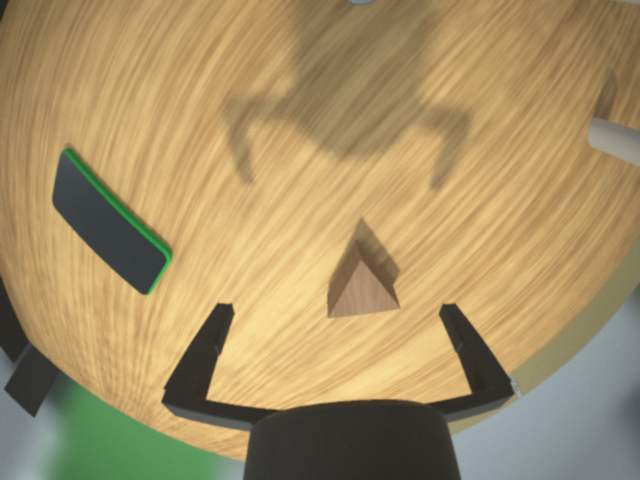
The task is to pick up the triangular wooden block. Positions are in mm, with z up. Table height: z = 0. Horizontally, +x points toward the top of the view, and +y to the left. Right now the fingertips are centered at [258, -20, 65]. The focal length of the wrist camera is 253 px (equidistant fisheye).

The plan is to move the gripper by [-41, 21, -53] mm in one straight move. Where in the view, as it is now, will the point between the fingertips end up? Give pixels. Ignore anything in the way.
[304, 298]

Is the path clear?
No
